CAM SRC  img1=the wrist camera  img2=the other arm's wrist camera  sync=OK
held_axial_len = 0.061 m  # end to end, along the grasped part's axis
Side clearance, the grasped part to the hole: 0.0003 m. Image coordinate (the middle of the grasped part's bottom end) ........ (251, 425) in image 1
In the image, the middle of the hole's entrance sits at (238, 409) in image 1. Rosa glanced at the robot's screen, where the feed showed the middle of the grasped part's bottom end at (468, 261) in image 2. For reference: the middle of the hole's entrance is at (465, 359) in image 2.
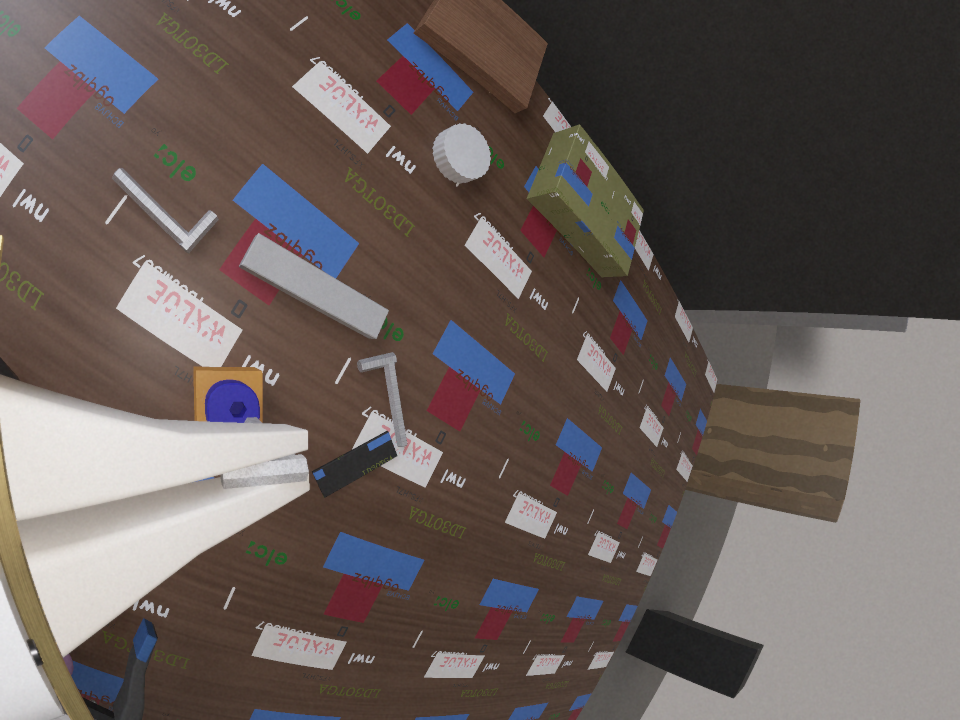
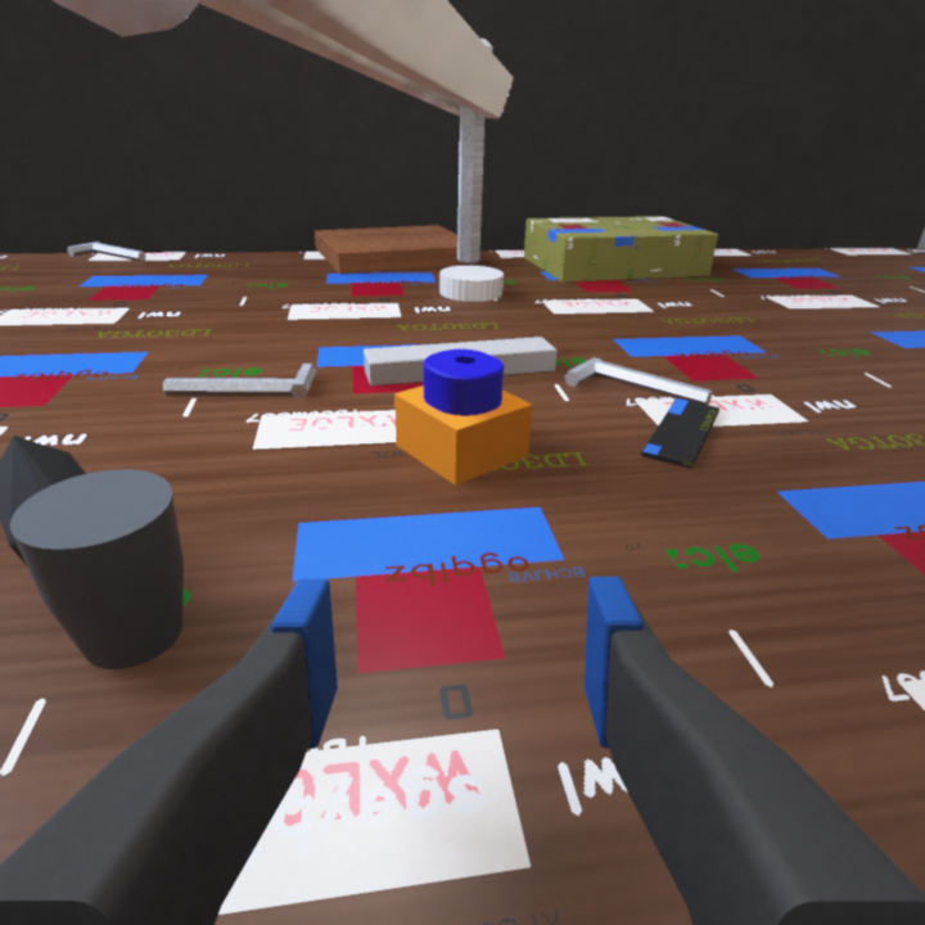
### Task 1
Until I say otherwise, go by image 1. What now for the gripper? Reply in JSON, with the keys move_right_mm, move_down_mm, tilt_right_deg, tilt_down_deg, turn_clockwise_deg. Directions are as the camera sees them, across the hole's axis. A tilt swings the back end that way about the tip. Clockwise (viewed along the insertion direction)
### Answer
{"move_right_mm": 0.1, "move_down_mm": 0.0, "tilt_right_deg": 0, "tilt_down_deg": 0, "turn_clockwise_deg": 0}
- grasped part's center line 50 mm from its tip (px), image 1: (284, 461)
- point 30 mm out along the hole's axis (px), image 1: (250, 423)
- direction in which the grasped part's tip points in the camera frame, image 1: [-0.64, -0.06, 0.77]
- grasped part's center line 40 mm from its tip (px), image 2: (472, 122)
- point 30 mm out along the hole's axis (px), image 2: (468, 272)
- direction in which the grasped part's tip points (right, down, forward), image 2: [-0.03, 0.87, 0.49]
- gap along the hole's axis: 33.8 mm
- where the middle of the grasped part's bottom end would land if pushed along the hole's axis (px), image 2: (465, 359)
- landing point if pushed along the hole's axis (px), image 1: (238, 409)

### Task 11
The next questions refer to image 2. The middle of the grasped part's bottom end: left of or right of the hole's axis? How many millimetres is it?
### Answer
left, 0.1 mm
